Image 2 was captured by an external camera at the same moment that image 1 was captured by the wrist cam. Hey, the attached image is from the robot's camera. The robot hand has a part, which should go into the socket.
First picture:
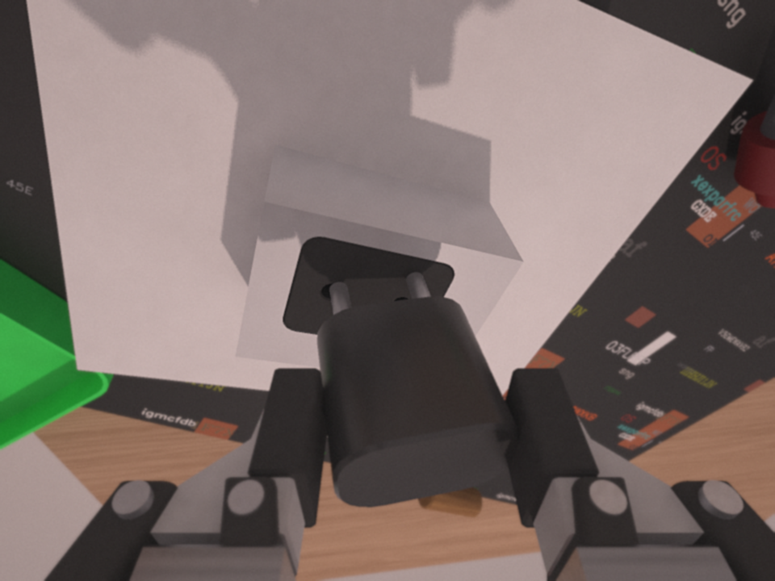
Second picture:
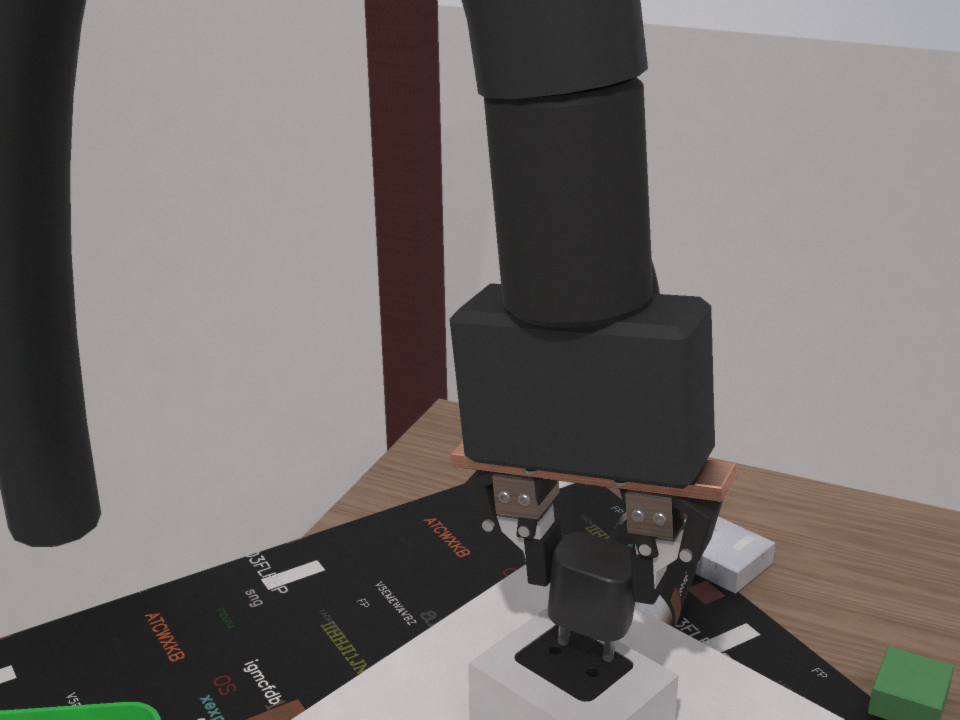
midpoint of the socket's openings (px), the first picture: (367, 298)
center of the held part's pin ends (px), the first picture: (376, 282)
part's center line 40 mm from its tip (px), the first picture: (416, 425)
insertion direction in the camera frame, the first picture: [-0.11, -0.65, 0.75]
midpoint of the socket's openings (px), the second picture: (573, 660)
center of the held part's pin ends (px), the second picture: (585, 650)
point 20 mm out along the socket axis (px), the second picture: (574, 620)
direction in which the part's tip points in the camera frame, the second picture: [-0.05, 0.85, 0.52]
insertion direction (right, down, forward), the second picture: [0.01, 0.89, 0.46]
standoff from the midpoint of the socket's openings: 1.1 mm
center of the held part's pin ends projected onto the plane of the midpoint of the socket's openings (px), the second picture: (585, 652)
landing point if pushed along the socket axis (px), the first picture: (376, 279)

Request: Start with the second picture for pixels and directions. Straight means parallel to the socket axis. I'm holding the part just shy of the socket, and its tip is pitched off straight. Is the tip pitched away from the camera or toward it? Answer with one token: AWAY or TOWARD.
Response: AWAY

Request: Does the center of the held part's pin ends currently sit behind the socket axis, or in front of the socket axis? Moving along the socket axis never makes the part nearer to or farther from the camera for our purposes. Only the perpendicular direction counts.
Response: behind

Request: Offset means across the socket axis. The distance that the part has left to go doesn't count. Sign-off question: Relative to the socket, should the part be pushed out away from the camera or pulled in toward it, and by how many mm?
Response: In toward the camera, 5.1 mm

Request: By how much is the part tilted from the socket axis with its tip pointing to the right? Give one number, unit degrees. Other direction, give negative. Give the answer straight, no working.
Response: -4

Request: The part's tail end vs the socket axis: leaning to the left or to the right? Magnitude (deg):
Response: right, 4°

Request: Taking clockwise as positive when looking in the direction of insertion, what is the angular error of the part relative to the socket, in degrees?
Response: -19°

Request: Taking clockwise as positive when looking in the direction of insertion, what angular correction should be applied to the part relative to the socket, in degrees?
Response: 19°

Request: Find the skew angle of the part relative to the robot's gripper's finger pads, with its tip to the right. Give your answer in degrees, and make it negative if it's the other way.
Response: -11

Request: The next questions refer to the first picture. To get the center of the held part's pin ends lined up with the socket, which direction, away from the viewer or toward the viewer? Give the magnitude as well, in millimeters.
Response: away, 6.0 mm

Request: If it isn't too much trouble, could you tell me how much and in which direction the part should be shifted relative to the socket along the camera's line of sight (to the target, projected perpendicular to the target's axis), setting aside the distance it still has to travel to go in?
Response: 6.0 mm away from the camera

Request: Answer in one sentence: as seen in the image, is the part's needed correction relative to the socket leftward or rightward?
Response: Its needed correction is leftward.

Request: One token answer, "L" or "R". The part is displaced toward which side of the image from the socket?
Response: R
